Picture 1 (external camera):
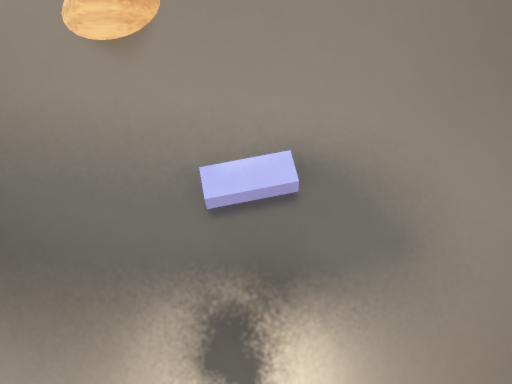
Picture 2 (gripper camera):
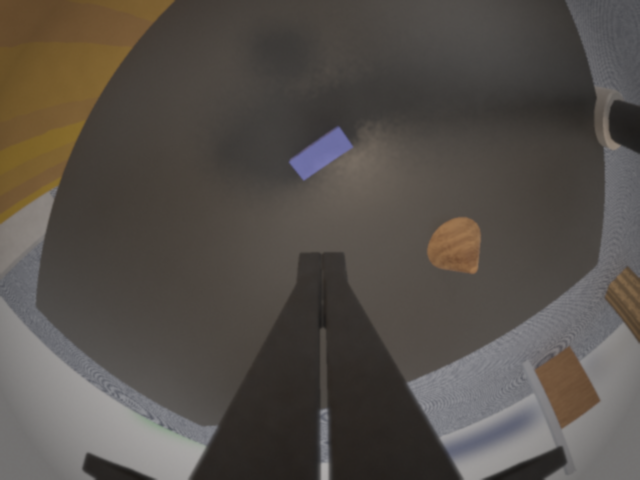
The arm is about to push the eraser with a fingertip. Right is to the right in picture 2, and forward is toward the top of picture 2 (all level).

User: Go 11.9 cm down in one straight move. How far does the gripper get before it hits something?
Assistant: All the way
